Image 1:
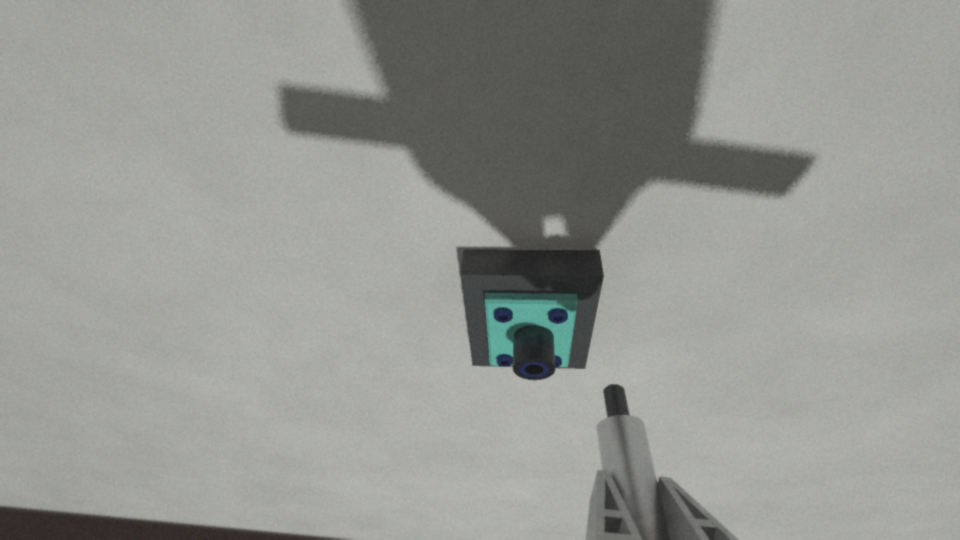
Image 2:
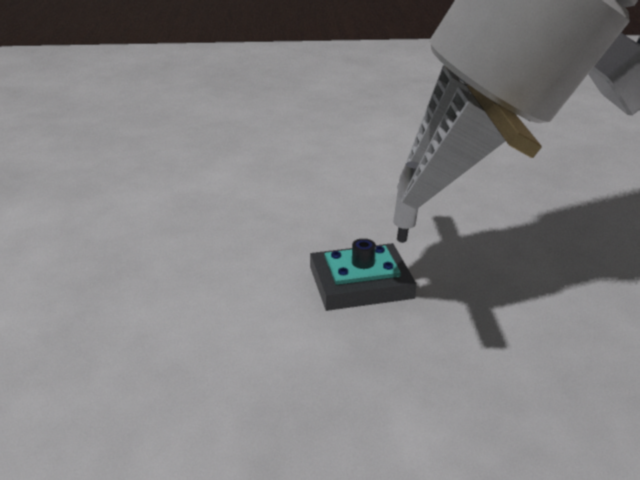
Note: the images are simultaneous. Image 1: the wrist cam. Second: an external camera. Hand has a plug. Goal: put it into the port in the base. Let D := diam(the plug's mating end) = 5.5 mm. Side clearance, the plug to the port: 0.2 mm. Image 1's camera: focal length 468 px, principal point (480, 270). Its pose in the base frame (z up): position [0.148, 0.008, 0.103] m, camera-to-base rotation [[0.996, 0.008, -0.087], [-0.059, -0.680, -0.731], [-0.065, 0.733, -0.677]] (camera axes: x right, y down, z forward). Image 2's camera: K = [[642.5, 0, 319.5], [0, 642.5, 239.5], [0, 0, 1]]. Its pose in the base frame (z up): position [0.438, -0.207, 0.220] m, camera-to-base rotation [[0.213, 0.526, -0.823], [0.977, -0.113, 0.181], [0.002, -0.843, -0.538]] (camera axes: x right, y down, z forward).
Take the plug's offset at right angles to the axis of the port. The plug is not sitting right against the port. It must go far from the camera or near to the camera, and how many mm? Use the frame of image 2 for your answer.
Far from the camera, by 14.6 mm.
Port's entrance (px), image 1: (533, 369)
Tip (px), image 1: (613, 387)
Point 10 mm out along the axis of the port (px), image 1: (534, 399)
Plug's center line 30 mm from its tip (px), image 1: (634, 508)
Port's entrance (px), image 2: (364, 244)
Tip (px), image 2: (401, 240)
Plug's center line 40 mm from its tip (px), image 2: (412, 171)
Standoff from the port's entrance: 13.3 mm
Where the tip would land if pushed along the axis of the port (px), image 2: (399, 261)
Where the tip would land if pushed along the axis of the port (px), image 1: (607, 345)

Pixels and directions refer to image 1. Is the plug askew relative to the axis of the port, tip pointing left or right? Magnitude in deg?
Left, 1 degree
